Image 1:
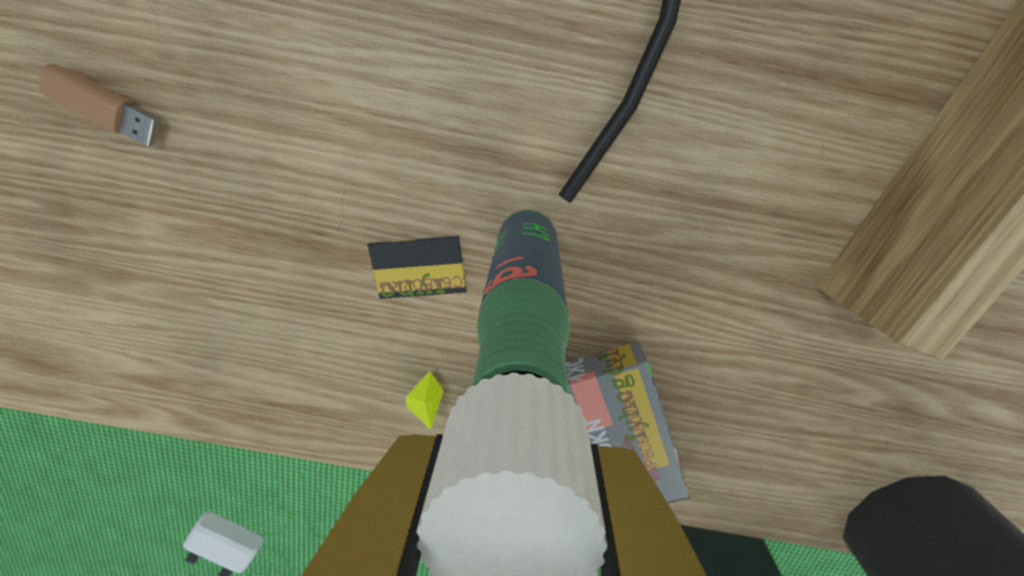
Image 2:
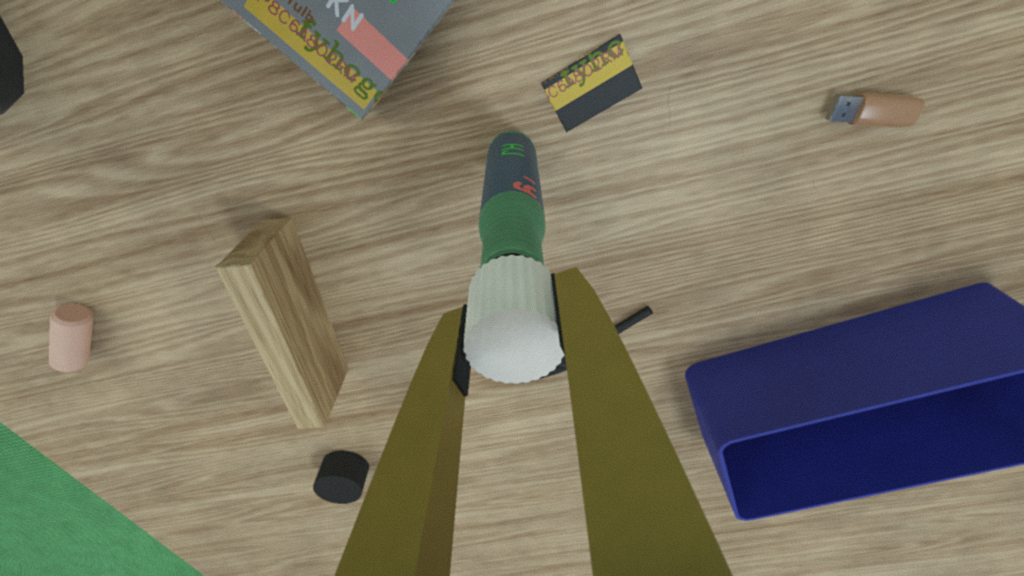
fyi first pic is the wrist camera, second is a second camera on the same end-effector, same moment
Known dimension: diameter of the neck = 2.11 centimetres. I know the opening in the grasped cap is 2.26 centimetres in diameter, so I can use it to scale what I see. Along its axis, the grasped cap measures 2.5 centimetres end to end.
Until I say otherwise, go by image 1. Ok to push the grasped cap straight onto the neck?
No. Swing the grasped cap's back end 2 degrees to the far side, pivoting on its leading end. Then slide it straight on.
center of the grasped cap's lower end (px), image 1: (516, 434)
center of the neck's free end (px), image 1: (519, 405)
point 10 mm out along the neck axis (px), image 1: (517, 438)
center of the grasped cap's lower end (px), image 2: (513, 292)
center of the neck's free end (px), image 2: (512, 276)
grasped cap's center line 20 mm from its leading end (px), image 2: (514, 336)
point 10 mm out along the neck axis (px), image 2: (512, 294)
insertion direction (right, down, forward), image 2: [0.00, -0.56, 0.83]
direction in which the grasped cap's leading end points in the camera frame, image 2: [-0.02, -0.59, 0.81]
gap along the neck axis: 9 mm
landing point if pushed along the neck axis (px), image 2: (513, 276)
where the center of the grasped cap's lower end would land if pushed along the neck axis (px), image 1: (518, 405)
